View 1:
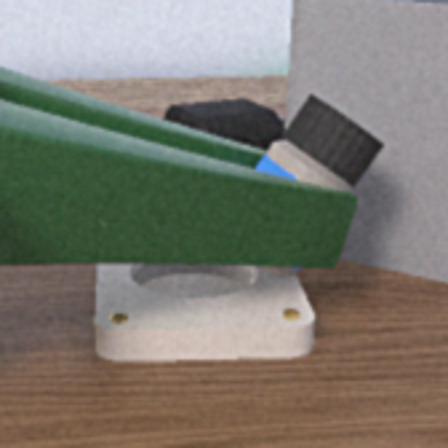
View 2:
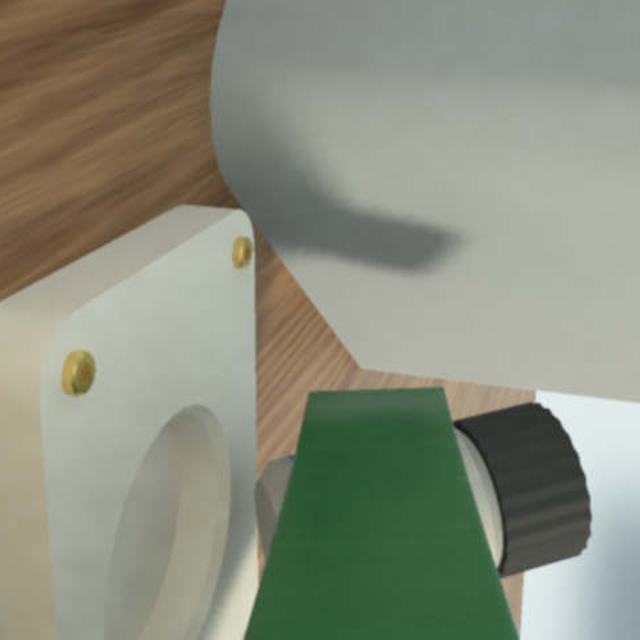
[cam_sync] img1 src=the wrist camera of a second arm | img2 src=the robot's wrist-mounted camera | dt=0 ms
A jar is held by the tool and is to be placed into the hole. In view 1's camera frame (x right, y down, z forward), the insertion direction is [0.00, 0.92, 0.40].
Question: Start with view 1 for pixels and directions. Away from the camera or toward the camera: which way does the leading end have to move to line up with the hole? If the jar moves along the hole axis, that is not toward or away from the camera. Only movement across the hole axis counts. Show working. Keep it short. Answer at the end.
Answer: View 1: leading end at [251, 256], hole at [193, 271]
View 2: leading end at [273, 552], hole at [175, 548]
Let g be the gap along the axis, d the offset away from view 1's camera, and s the offset to the right in view 1
s ≈ 14.3 mm
In view 1 it looks 4.0 mm out along the axis: 0.93 g + 0.37 d - 0.01 s = 4.0
In view 2 it looks -1.6 mm across the axis (down is positive): -0.88 d - 0.48 s = -1.6
Solving: g = 6.8 mm, d = -6.0 mm
Answer: away
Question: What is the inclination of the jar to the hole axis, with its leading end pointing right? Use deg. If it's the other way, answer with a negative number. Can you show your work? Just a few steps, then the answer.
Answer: Leading end at [251, 256]
30 mm back along its center line: [323, 153]
If it were straight, that would be at [256, 134]
The difference has a component of 70.0 px right
At about 4.26 px/mm, that's 70.0 / 4.26 = 16.4 mm
Its back end leans asin(16.4 / 30) = 33° that way, so its leading end points left
Answer: -33
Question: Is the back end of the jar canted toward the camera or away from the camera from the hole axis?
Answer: away
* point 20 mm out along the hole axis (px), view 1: [194, 195]
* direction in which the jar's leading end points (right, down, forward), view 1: [-0.56, 0.80, 0.21]
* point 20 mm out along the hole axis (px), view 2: [344, 578]
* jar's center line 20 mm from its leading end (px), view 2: [419, 513]
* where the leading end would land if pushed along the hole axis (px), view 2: [223, 544]
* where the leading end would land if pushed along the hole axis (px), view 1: [250, 282]
